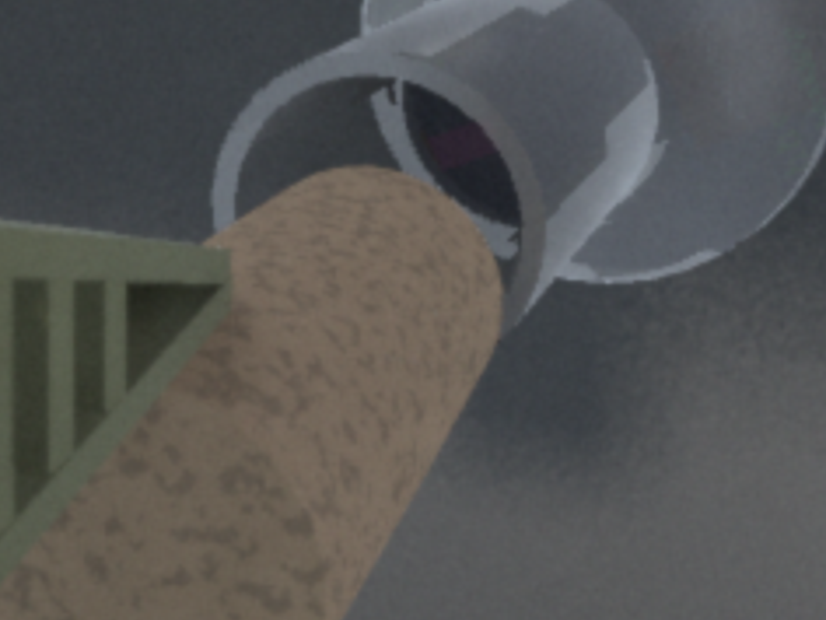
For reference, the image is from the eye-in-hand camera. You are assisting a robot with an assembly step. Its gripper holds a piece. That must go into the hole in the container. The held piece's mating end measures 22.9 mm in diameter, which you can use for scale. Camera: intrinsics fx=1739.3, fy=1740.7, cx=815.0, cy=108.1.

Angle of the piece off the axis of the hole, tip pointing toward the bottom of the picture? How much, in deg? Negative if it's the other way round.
-2
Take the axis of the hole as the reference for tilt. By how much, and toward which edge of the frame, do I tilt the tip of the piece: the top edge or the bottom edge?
2° toward the bottom edge
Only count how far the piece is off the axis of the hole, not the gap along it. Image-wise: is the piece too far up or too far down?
Too far down
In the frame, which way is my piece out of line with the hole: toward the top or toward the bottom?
bottom
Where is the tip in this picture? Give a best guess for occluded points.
[371, 294]
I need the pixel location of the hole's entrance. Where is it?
[377, 221]
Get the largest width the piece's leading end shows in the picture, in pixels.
269
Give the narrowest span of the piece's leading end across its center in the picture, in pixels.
242
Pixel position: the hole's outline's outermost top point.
[369, 75]
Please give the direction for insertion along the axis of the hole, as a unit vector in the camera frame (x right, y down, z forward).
[0.11, -0.21, 0.97]
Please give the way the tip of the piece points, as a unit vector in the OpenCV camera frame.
[0.08, -0.25, 0.97]
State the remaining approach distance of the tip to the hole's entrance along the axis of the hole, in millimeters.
3.6 mm
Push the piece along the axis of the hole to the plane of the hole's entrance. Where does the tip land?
[387, 280]
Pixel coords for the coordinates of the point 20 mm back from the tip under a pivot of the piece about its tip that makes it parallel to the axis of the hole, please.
[265, 388]
